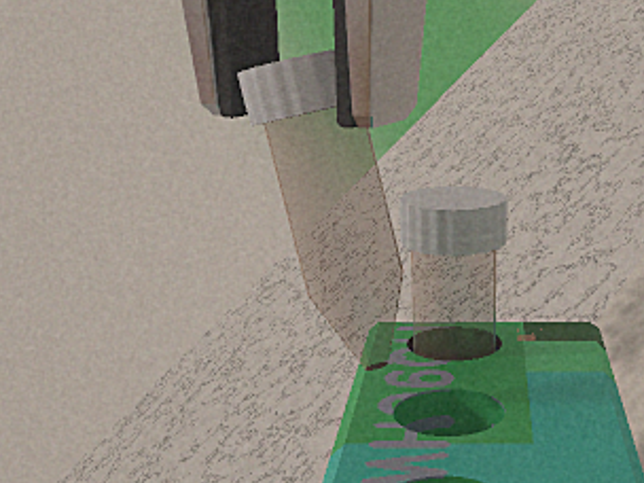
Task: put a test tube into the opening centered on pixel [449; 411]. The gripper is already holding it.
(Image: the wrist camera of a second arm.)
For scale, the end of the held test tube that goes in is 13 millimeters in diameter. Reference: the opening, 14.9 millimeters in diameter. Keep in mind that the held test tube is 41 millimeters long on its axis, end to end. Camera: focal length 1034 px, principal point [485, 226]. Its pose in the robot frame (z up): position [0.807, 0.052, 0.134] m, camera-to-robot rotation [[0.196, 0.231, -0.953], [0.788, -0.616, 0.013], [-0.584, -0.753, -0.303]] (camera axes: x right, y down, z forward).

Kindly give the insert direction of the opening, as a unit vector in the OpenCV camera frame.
[0.00, 0.97, 0.25]
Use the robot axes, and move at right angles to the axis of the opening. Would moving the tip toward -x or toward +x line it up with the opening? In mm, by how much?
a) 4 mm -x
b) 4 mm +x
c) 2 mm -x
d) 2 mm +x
b
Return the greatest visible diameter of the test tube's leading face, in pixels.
24
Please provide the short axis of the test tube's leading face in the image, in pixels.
6
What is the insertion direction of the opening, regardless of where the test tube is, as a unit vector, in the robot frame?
[-0.02, -0.59, -0.81]
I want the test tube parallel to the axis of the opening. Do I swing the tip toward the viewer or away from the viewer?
Away
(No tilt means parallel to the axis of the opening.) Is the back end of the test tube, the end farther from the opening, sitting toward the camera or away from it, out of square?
Away from it
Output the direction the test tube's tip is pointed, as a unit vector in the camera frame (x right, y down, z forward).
[0.22, 0.97, 0.14]
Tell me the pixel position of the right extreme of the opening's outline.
[504, 409]
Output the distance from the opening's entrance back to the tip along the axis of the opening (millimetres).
5
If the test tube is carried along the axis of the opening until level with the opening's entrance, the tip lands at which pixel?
[377, 403]
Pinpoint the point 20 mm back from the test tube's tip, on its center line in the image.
[340, 221]
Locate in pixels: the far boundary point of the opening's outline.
[446, 388]
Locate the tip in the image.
[376, 366]
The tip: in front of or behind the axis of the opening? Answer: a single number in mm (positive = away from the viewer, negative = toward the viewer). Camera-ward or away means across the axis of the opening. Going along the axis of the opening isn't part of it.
3
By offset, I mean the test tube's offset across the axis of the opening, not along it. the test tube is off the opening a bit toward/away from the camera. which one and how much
away, 3 mm
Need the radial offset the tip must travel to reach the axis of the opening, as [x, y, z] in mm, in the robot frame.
[4.4, 7.2, -5.4]
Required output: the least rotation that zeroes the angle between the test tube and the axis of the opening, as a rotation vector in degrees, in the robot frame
[-11, 7, -5]
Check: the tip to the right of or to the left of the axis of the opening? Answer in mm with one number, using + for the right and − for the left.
-10
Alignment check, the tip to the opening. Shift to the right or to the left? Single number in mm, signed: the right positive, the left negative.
10
